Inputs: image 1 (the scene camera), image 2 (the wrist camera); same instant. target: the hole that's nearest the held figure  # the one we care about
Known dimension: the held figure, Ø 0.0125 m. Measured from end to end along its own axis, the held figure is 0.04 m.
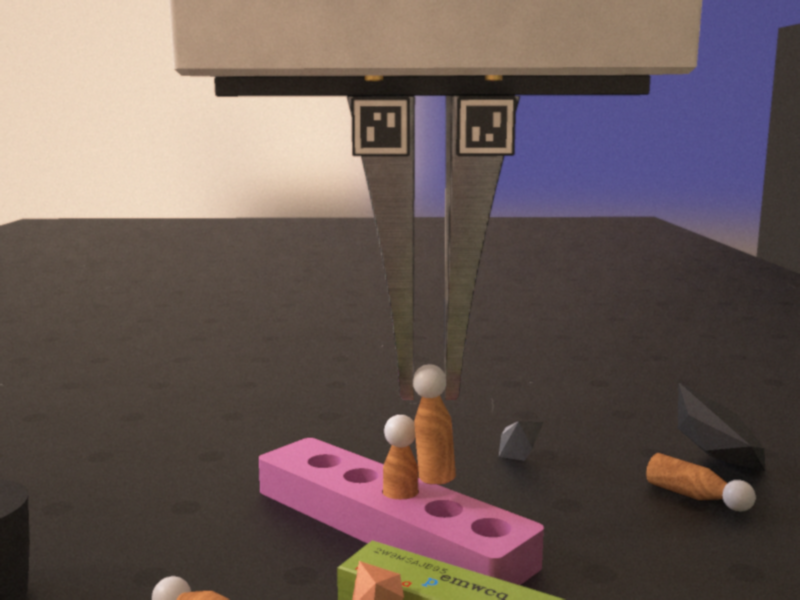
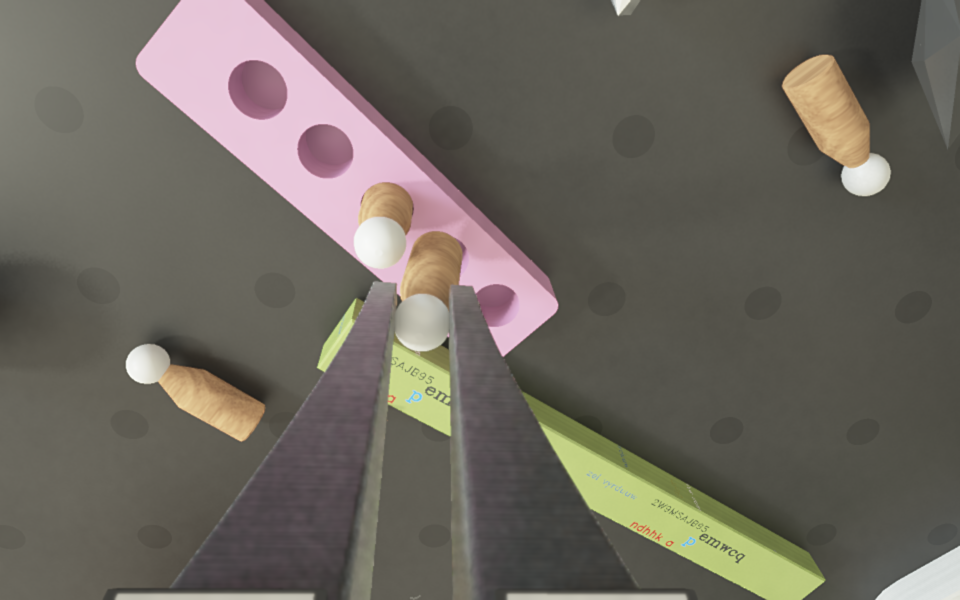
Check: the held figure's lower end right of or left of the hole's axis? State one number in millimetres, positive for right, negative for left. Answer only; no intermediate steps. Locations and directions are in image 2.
-1.6

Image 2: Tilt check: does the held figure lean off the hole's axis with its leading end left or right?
right

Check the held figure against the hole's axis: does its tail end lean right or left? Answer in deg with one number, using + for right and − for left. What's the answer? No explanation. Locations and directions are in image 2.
-5.0

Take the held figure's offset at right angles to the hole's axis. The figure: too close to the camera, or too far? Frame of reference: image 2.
Too close

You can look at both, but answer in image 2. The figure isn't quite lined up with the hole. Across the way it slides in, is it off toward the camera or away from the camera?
toward
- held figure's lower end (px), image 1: (437, 477)
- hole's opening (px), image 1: (443, 508)
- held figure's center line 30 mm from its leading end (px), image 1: (430, 393)
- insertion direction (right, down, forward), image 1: [0.00, 0.98, 0.22]
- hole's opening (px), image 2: (443, 258)
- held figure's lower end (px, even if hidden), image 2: (437, 254)
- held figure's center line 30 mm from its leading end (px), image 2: (424, 312)
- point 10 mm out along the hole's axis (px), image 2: (444, 275)
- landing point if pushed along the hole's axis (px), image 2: (436, 240)
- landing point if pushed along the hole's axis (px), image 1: (437, 501)

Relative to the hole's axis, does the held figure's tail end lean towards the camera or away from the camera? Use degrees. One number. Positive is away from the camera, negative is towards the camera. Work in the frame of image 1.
0.0
